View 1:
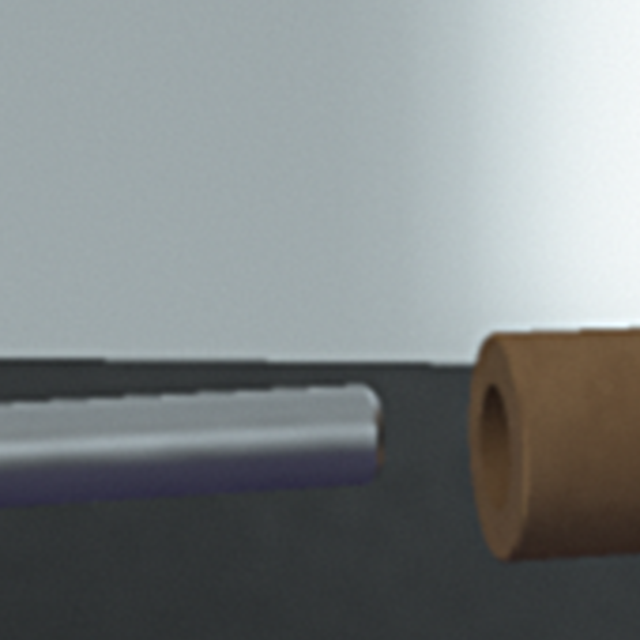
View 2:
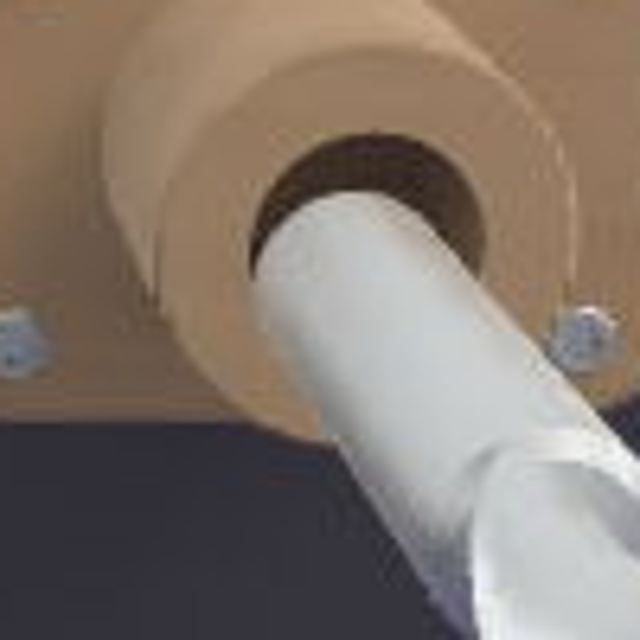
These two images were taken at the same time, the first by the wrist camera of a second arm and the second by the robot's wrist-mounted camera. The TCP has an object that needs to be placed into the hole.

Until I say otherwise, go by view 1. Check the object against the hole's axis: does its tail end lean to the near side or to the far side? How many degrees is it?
1° to the near side
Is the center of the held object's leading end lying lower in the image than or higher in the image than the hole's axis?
higher
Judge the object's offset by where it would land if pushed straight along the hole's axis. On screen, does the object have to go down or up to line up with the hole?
Down
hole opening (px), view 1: (495, 448)
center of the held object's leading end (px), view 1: (375, 434)
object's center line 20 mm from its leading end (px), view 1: (171, 446)
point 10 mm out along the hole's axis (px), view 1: (395, 453)
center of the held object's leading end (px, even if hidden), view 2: (346, 281)
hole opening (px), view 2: (367, 248)
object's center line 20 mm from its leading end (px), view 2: (435, 399)
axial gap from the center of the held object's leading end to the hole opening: 11.4 mm
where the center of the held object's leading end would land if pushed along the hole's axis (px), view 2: (308, 225)
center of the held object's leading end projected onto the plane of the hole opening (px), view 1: (487, 429)
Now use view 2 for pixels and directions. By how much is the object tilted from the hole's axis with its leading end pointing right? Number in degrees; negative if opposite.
-1
